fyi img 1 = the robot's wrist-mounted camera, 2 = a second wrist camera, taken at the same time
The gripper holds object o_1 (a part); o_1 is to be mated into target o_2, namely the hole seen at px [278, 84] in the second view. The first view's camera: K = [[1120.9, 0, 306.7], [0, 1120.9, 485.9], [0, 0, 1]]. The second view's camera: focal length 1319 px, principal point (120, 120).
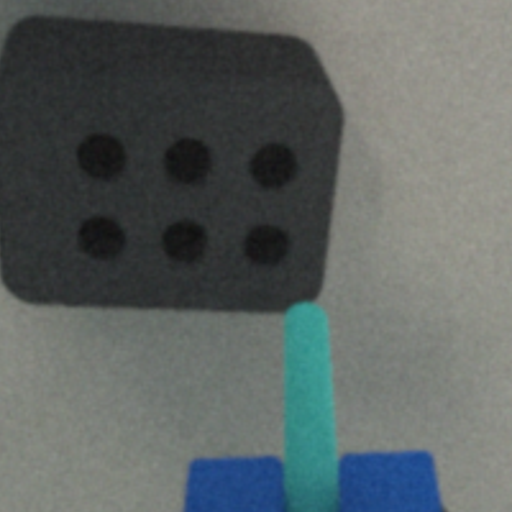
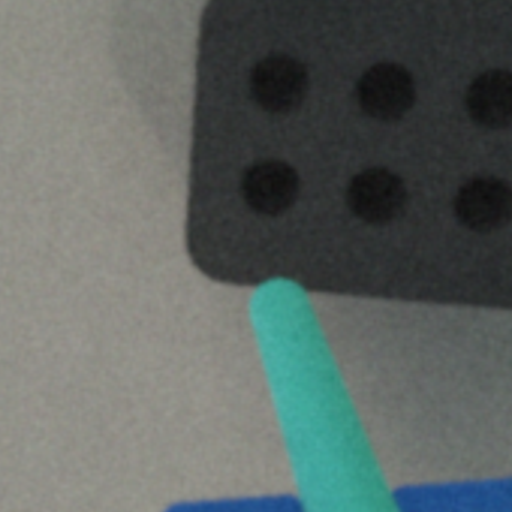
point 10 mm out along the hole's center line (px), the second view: (278, 97)
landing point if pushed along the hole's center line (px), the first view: (265, 173)
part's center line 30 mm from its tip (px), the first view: (310, 456)
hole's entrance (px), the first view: (266, 246)
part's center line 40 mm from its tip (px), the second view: (346, 500)
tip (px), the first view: (305, 321)
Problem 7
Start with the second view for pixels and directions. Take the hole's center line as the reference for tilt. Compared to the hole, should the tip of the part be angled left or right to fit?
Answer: Right.
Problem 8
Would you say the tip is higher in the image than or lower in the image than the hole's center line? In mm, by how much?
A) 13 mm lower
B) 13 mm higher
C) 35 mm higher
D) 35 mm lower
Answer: A
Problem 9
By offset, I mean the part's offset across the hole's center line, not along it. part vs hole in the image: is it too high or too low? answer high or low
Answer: low
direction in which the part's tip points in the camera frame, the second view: [0.01, -0.17, 0.98]
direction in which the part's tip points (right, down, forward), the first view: [-0.02, -0.60, 0.80]
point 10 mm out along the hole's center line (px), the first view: (272, 272)
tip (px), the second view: (279, 307)
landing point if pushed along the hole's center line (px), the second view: (281, 181)
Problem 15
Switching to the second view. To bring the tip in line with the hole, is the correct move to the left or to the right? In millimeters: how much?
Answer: left, 1 mm
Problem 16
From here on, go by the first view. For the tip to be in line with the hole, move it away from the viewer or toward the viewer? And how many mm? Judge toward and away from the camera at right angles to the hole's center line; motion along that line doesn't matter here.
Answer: away, 13 mm
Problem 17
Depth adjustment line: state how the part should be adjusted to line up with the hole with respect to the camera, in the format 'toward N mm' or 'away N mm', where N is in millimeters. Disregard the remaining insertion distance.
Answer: away 13 mm
